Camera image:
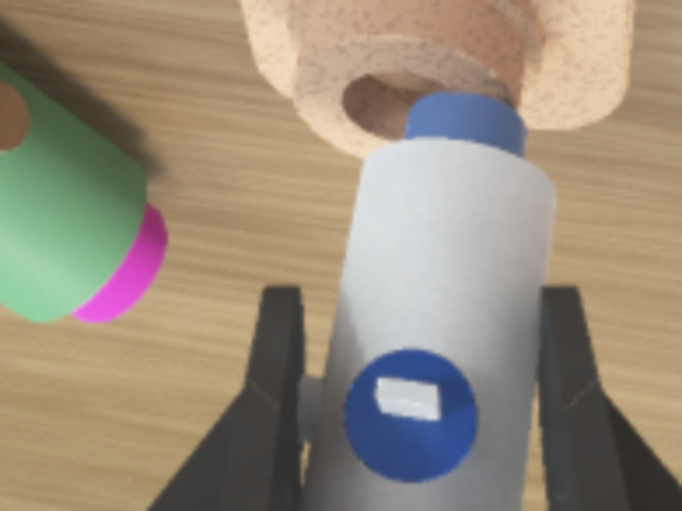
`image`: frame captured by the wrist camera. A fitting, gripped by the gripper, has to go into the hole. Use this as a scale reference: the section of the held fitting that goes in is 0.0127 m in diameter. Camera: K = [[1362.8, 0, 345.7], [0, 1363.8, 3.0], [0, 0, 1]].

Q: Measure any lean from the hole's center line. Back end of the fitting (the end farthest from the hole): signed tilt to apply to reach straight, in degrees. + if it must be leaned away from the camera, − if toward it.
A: -7°

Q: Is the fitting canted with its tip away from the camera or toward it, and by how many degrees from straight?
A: Tip toward the camera, 7°

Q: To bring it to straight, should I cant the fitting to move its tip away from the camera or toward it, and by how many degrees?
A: Tip away from the camera, 7°

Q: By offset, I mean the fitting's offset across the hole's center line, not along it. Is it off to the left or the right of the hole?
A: right

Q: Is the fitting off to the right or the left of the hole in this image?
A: The right

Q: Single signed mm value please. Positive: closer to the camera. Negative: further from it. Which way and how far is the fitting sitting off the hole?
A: 3

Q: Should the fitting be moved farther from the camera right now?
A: Yes

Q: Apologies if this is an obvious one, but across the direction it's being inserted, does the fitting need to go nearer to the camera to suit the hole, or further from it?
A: further
